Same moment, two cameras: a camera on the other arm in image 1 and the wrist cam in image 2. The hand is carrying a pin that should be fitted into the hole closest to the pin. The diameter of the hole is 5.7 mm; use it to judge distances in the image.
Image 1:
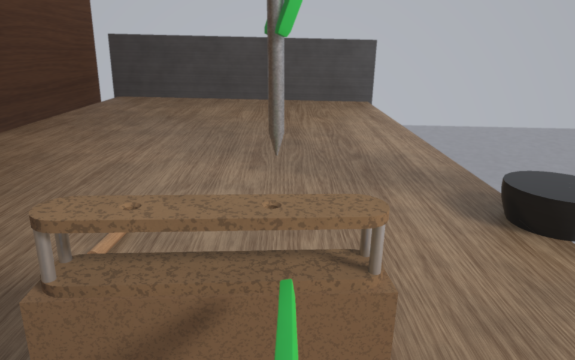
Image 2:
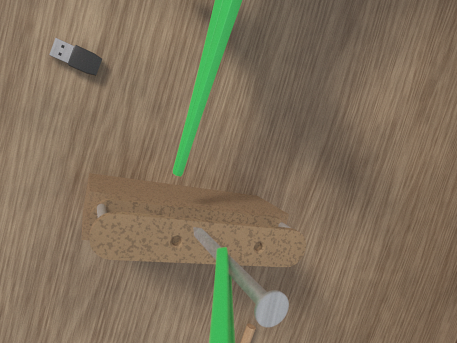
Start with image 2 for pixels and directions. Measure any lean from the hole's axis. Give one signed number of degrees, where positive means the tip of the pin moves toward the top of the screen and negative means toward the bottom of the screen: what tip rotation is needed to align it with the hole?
2

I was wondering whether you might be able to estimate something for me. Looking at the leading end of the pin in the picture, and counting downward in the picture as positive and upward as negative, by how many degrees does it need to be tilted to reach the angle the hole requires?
-2°

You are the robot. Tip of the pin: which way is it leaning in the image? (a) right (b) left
b

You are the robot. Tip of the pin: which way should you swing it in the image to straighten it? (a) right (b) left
a

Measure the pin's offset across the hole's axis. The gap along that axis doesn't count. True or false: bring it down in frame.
True

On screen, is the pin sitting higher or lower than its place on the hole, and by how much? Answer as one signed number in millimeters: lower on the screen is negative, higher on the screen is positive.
+17.3 mm

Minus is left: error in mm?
3.3 mm

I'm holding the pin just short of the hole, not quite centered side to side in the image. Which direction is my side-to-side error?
Rightward.

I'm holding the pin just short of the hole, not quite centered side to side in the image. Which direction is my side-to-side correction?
Leftward.
